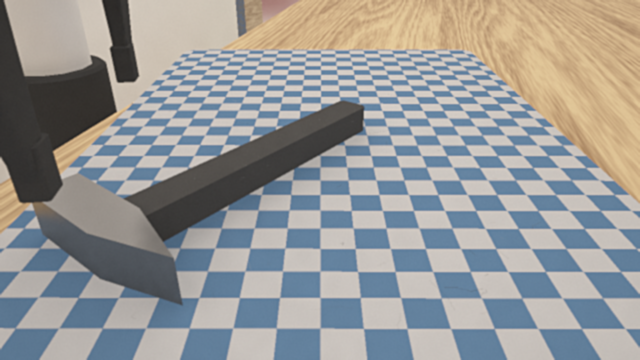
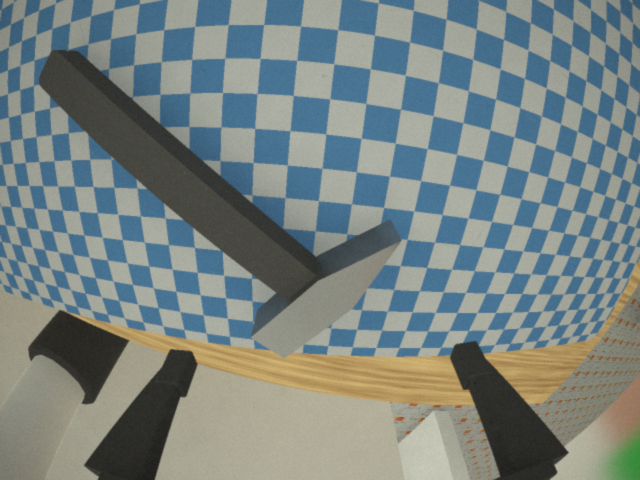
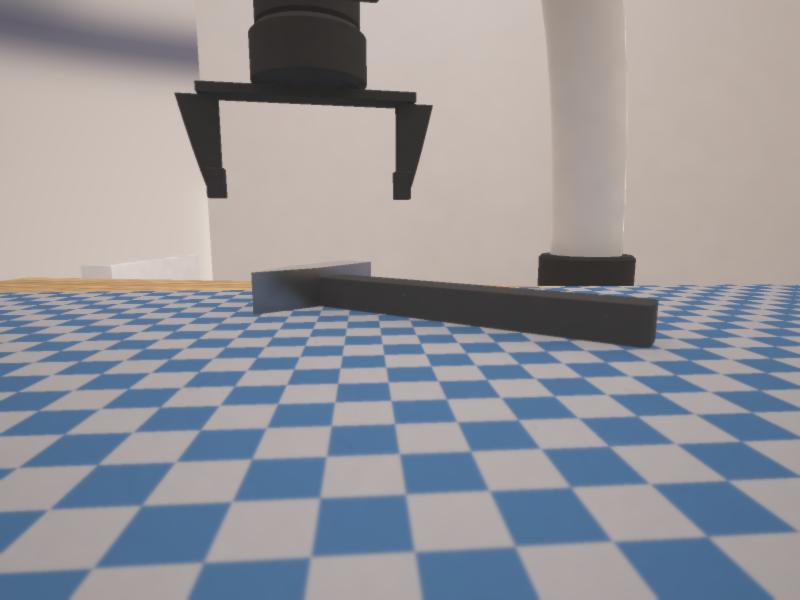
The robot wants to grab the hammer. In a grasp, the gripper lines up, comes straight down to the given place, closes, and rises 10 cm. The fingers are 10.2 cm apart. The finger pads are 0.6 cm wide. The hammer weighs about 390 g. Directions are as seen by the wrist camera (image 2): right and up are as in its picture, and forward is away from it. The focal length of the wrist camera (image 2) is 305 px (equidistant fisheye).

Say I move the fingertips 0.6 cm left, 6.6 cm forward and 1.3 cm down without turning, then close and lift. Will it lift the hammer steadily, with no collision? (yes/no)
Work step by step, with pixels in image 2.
Open fingertips: [229, 338] and [396, 334]
Their height above the table: 1.3 cm
Way in: clear.
The fingers overlap it by 1.1 cm from their tips.
They meet a corner or a slope.
That's too steep for friction to hold.
Answer: no

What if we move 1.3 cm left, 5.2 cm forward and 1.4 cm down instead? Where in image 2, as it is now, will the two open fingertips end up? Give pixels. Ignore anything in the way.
[211, 345] and [391, 344]

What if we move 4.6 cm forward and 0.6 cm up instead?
[227, 316] and [417, 311]

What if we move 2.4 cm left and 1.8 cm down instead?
[151, 388] and [390, 396]
